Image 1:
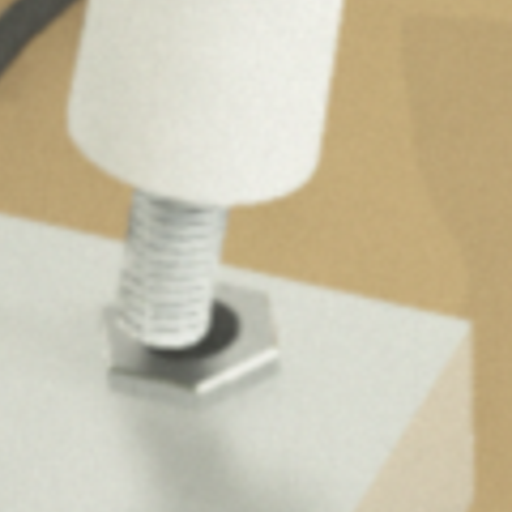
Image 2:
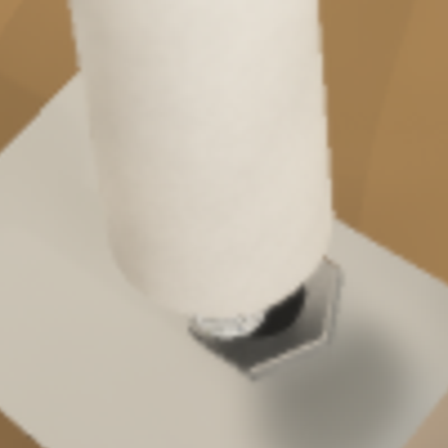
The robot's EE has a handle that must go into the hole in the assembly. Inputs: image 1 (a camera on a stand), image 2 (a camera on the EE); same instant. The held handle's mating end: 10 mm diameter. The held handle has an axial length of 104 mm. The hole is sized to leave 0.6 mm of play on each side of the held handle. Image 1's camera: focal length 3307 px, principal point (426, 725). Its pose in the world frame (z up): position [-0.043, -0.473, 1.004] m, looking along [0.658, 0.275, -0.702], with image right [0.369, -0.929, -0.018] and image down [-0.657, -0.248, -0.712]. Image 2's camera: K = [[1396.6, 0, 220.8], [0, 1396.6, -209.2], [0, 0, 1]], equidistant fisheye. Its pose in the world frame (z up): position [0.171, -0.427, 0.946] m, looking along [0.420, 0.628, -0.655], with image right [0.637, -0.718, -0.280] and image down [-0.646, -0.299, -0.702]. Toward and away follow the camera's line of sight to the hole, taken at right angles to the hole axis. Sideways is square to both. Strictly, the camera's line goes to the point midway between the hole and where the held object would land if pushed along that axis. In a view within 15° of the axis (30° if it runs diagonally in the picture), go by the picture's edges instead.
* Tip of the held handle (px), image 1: (159, 320)
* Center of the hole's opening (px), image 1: (188, 328)
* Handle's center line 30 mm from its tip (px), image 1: (204, 68)
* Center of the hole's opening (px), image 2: (262, 298)
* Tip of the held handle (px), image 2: (229, 303)
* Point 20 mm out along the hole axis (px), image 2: (217, 225)
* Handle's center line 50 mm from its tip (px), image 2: (202, 74)
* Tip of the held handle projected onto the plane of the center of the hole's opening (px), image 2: (236, 314)
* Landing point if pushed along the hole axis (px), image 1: (162, 345)
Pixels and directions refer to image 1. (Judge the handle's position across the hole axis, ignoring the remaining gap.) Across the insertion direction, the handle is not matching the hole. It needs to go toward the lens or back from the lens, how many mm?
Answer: Back from the lens, 2.6 mm.
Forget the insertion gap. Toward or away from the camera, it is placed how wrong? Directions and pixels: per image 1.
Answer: Too much toward the camera
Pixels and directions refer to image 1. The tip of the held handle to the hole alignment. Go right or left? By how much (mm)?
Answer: Right, 2.9 mm
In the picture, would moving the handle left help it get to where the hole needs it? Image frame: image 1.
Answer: No
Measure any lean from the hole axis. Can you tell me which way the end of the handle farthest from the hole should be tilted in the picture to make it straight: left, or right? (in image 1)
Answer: Left
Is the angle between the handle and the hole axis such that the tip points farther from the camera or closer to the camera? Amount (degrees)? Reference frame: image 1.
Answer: Closer, 3°
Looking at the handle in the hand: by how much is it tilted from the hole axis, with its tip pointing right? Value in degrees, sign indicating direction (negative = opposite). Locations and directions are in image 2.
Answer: -11
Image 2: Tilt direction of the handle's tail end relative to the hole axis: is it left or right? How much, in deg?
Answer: Right, 11°
